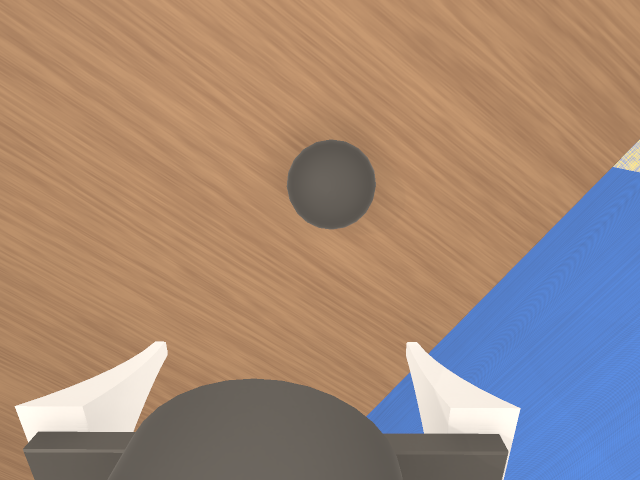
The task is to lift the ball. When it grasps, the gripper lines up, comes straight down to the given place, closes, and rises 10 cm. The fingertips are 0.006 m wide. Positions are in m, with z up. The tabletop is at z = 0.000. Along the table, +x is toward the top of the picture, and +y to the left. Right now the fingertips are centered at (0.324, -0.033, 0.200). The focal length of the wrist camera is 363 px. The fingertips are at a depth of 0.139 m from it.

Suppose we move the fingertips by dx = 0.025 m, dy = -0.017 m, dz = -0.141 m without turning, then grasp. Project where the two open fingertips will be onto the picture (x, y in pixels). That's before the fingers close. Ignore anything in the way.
(264, 197) and (391, 197)

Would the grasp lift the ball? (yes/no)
no
